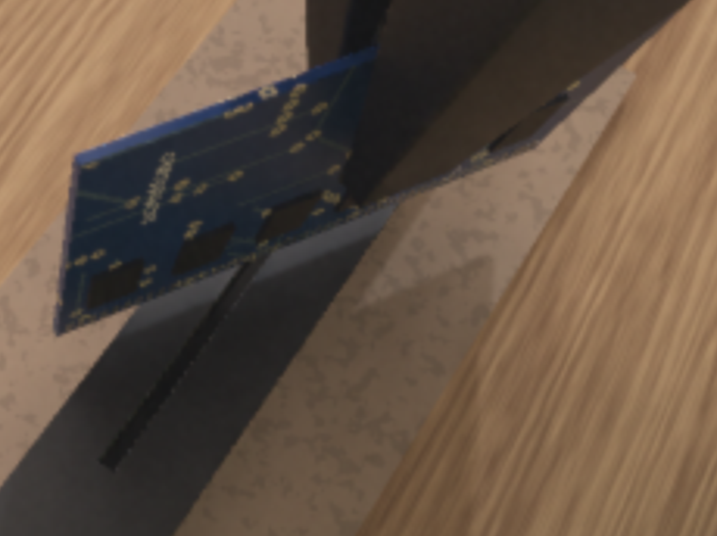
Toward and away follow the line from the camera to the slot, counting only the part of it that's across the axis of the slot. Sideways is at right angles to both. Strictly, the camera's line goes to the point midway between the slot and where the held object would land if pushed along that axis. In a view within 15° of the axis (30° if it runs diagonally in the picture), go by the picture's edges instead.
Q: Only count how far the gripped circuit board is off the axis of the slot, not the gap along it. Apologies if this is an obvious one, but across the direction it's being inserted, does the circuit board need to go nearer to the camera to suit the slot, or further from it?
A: nearer

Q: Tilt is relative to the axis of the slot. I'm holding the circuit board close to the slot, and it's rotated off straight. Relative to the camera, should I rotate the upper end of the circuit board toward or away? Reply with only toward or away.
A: away

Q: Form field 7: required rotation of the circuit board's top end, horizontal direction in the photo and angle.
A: Left, 5°

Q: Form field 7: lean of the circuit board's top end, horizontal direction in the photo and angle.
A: Right, 5°

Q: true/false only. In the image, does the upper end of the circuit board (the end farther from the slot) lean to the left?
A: false

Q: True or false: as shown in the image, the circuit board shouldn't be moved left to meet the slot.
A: False

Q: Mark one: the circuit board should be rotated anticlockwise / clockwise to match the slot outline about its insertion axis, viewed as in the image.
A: anticlockwise

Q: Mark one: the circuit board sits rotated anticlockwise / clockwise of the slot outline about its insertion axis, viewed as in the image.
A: clockwise
